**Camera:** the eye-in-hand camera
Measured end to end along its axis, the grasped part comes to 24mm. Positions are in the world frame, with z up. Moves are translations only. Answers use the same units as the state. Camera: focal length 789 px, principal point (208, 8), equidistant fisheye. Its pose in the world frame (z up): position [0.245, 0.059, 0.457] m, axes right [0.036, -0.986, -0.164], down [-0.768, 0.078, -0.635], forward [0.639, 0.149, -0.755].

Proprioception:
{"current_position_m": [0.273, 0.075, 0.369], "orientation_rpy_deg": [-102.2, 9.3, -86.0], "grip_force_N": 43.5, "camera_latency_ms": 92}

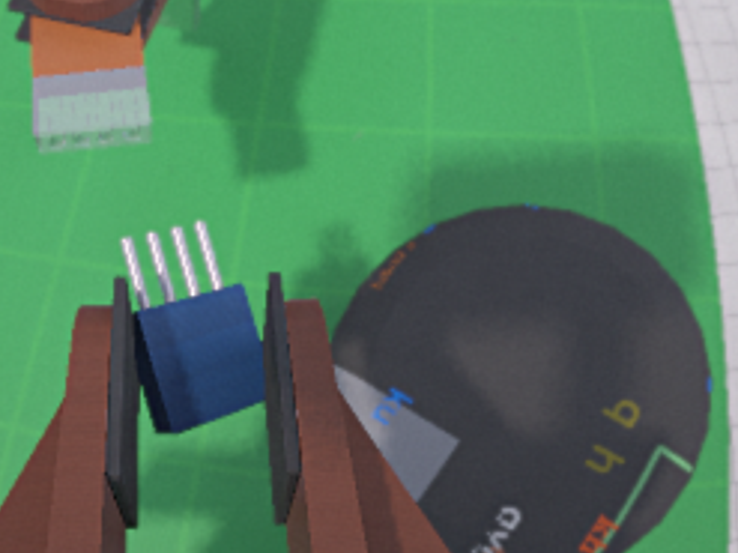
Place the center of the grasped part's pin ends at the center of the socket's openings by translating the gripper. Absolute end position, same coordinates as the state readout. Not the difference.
[0.288, 0.087, 0.366]
